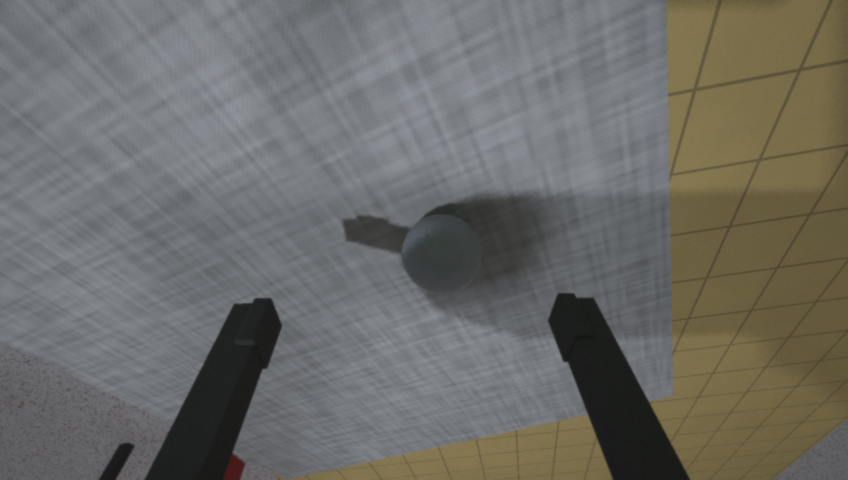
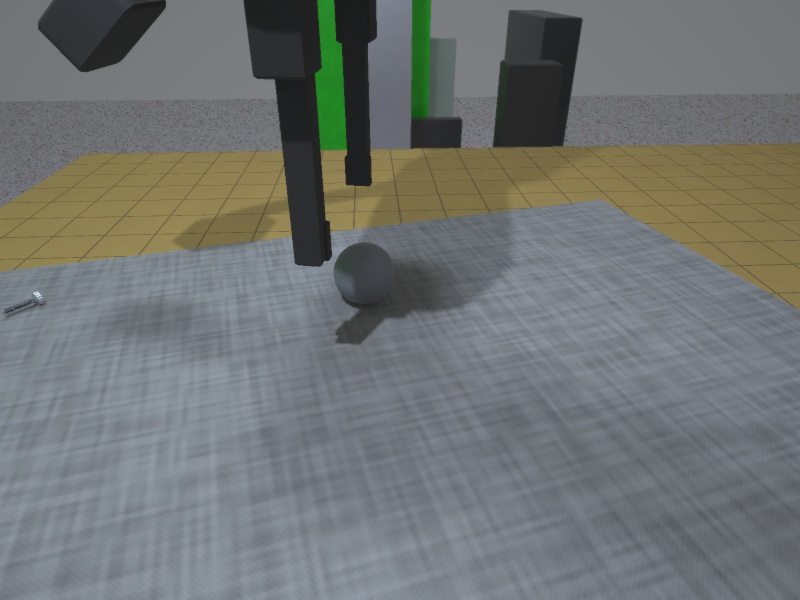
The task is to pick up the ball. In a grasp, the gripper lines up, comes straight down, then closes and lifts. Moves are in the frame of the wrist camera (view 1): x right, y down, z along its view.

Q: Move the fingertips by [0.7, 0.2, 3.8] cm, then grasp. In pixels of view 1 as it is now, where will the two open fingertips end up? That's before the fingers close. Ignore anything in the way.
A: [331, 296] and [535, 293]

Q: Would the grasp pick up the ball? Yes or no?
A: No

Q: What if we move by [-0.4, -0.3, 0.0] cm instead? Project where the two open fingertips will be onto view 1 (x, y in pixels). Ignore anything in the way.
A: [265, 303] and [539, 298]

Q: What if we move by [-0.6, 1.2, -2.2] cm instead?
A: [217, 378] and [559, 371]

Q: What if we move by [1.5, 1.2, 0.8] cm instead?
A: [334, 341] and [588, 336]

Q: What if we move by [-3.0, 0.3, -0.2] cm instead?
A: [176, 321] and [458, 316]

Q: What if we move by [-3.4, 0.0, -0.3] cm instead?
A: [160, 314] and [445, 309]

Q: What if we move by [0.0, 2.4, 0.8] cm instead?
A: [288, 377] and [543, 371]
